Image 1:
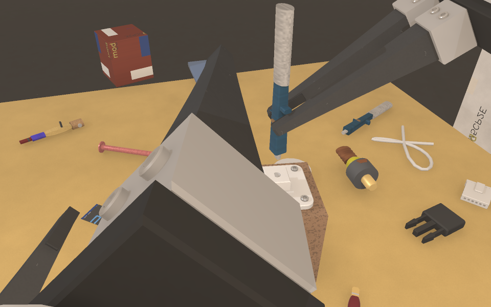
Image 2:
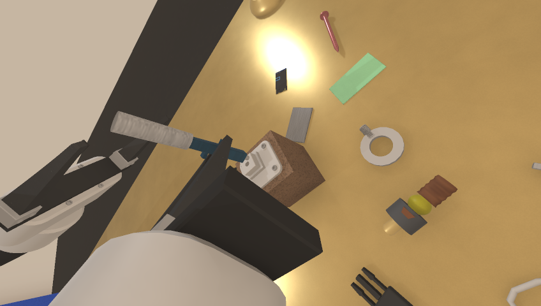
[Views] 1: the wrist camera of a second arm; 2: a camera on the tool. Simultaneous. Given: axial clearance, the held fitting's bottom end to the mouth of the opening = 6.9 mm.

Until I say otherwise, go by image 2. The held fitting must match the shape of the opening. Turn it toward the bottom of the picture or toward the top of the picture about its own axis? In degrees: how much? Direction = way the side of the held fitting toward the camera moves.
Unclear from this view: somewhere between 2° up and 42° down. I'd look again from closer, or from another side.

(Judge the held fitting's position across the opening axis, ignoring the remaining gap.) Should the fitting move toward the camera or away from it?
away

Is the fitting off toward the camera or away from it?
toward

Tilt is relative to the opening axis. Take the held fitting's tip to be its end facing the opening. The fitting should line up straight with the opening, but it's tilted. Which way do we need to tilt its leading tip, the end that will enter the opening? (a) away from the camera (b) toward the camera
a

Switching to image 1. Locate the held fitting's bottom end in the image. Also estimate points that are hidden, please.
(277, 157)

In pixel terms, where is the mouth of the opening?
(276, 174)

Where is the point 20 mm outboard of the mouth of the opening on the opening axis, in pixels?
(278, 147)

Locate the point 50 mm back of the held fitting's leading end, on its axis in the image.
(281, 84)

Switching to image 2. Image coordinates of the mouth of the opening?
(247, 163)

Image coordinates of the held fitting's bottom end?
(247, 157)

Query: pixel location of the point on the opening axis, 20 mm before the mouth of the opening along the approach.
(229, 159)

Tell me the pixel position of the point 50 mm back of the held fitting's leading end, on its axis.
(191, 142)

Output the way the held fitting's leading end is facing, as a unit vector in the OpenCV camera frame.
[0.62, 0.22, 0.75]

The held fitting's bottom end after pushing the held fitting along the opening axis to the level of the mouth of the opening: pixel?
(253, 159)

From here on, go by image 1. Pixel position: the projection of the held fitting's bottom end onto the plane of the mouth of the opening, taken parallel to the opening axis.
(276, 166)

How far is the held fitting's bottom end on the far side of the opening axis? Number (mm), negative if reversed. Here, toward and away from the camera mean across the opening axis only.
+7.9

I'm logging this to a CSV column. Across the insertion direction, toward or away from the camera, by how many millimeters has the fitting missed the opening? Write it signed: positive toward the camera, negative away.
-7.9
